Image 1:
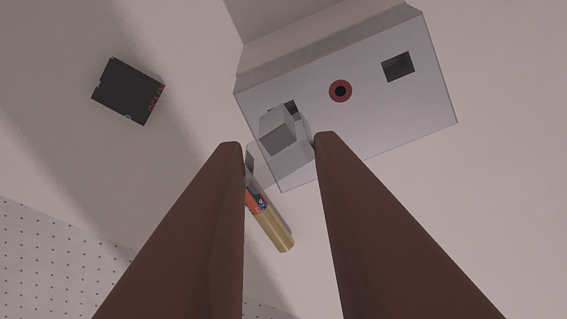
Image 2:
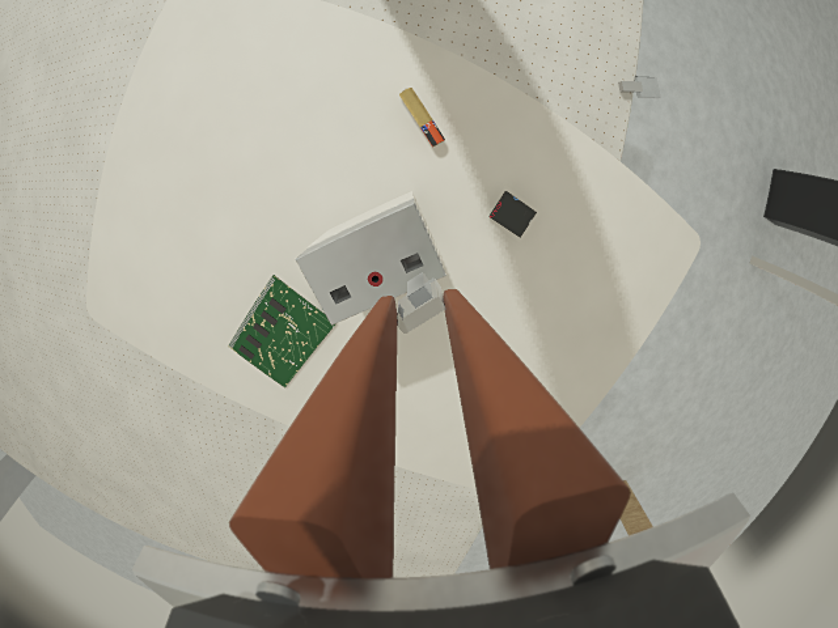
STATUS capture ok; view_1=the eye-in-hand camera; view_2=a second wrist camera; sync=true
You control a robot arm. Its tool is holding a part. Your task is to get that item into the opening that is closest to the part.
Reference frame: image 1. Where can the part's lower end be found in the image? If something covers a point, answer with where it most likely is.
(276, 117)

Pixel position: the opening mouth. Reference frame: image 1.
(284, 114)

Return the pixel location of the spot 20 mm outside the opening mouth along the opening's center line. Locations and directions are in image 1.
(286, 135)

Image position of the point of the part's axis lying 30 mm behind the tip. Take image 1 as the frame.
(278, 154)

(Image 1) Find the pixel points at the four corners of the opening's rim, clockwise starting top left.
(267, 110), (293, 99), (301, 118), (276, 129)

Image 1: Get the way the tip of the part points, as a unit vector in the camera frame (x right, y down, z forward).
[-0.03, -0.38, 0.92]

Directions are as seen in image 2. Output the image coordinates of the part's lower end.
(418, 281)

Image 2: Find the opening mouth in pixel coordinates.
(411, 263)

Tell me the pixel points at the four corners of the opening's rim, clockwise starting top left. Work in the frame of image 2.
(400, 260), (417, 252), (423, 265), (406, 273)

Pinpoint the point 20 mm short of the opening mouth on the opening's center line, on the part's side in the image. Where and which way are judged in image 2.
(412, 274)

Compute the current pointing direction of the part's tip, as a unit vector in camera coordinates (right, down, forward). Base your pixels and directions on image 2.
[-0.03, -0.38, 0.92]

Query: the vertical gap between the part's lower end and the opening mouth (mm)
17 mm

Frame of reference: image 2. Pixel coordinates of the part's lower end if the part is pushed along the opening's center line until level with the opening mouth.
(417, 271)

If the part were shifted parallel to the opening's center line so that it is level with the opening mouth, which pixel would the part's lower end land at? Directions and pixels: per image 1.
(276, 101)

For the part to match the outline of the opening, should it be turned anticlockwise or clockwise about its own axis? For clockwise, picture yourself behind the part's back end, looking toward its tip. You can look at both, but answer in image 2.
clockwise

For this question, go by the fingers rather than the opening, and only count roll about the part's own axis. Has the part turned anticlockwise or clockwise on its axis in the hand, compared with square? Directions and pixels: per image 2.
anticlockwise

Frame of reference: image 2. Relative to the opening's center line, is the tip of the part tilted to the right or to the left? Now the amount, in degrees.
right, 0.7°

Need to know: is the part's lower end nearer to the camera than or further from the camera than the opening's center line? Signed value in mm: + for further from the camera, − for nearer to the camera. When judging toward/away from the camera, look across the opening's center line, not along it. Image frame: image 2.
5

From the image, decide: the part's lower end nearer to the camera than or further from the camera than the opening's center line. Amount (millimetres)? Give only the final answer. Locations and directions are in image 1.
nearer, 5 mm
